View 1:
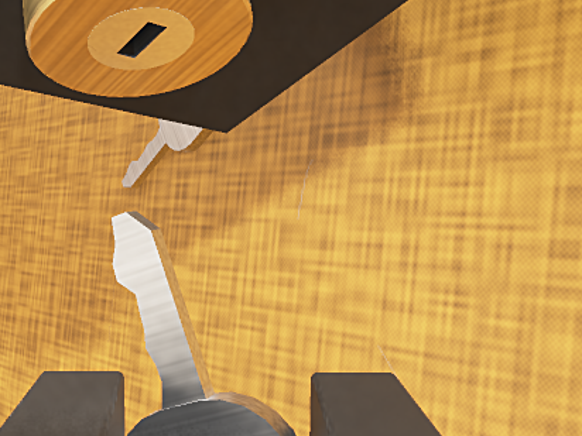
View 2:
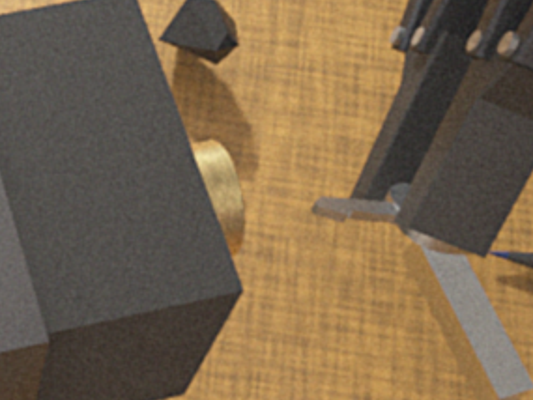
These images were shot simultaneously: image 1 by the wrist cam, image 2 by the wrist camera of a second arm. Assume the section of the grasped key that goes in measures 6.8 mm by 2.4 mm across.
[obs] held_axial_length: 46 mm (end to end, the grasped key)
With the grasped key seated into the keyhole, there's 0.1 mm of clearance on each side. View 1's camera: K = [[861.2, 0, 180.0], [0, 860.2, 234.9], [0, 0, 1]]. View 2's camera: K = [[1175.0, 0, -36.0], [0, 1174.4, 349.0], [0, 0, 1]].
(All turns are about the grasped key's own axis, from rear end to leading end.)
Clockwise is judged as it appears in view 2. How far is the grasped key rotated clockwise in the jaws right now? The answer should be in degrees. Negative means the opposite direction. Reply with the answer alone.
25
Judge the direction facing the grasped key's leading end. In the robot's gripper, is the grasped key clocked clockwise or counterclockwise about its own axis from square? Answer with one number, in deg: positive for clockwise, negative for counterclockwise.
25
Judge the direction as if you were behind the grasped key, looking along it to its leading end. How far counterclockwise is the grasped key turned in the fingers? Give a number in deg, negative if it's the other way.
25
